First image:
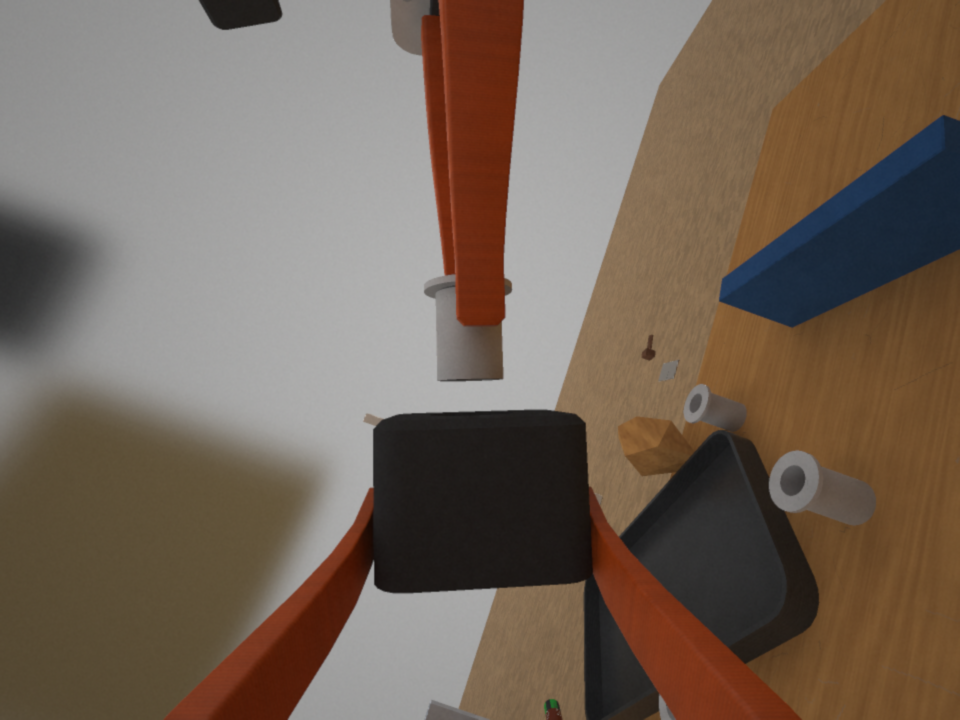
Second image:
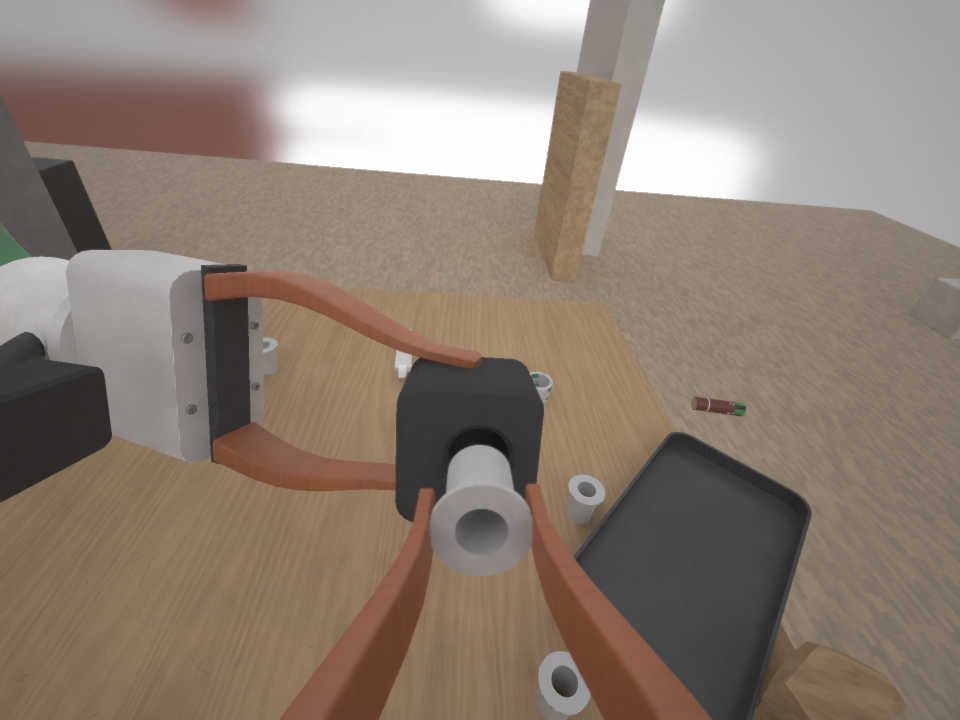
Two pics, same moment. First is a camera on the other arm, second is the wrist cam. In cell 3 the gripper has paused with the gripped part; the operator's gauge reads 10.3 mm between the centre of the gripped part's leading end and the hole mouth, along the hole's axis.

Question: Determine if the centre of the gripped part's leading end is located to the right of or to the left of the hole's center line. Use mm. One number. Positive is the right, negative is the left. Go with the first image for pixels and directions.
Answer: -0.2
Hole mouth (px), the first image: [472, 413]
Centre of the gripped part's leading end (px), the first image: [470, 380]
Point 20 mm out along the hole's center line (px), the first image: [470, 348]
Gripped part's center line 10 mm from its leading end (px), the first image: [469, 347]
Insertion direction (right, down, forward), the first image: [0.03, 1.00, -0.08]
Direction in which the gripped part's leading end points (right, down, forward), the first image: [0.03, 1.00, -0.08]
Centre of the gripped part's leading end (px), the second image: [479, 473]
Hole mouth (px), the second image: [478, 458]
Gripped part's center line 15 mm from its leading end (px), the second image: [480, 500]
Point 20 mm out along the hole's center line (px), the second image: [480, 490]
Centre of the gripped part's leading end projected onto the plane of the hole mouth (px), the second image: [478, 458]
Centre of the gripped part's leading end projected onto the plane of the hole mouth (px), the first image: [471, 413]
